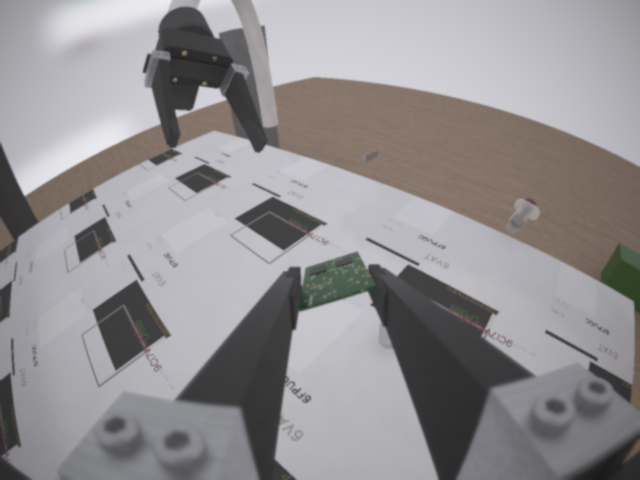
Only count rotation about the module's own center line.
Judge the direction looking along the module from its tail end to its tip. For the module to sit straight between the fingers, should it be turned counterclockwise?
No
